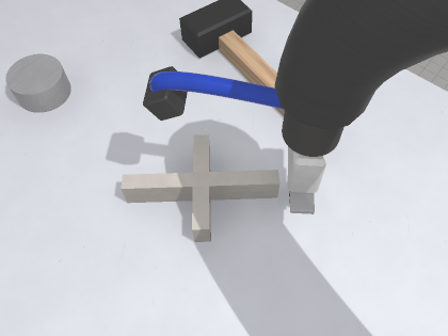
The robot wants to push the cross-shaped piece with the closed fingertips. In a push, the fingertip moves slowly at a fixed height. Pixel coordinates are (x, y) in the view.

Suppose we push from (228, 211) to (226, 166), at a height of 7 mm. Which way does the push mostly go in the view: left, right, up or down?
up

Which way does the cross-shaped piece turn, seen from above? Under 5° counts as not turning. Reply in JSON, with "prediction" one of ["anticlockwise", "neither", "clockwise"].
{"prediction": "anticlockwise"}
